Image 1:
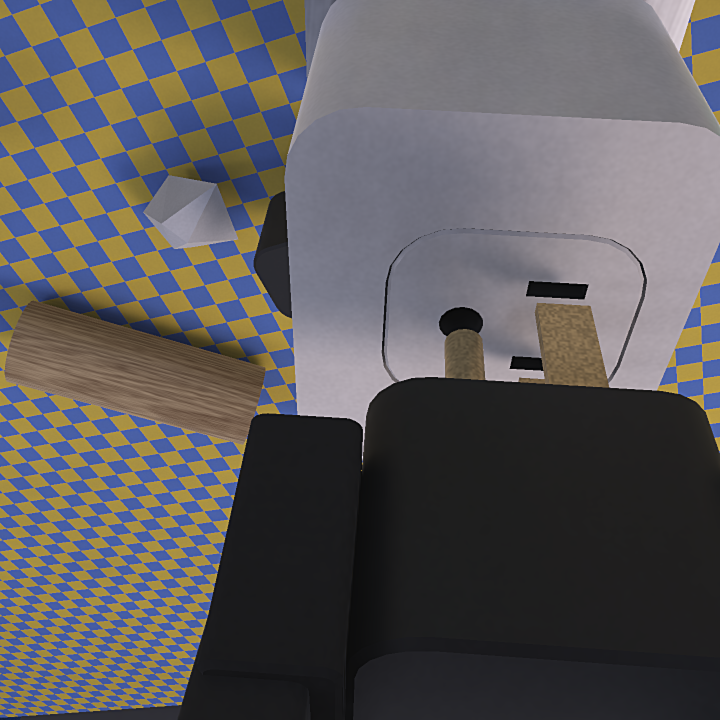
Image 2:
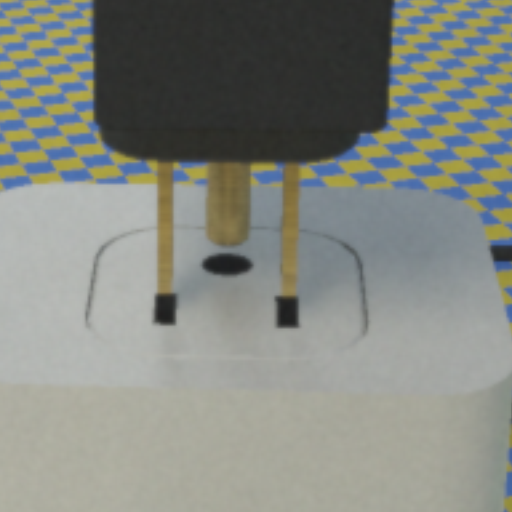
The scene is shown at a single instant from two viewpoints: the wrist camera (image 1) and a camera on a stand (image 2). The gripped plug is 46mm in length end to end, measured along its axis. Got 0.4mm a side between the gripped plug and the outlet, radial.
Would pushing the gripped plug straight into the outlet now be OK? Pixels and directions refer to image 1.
Yes. It's lined up and straight, so push it straight in.

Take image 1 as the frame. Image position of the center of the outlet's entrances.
x=506, y=326

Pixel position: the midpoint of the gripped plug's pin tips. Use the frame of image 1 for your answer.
x=510, y=343

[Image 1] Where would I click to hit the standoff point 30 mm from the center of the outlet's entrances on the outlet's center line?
x=528, y=525

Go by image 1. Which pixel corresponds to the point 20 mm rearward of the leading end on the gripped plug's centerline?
x=524, y=471

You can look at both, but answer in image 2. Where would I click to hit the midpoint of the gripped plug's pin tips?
x=227, y=262

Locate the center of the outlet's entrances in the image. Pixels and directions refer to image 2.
x=226, y=288

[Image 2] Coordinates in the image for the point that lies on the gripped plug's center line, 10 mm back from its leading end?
x=228, y=176

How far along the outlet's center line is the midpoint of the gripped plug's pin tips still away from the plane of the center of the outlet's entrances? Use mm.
3.1 mm

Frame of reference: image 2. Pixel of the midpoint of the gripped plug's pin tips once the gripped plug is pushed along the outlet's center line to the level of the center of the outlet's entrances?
x=226, y=289

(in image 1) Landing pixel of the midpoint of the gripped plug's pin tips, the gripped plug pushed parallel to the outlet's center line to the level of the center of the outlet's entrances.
x=508, y=326
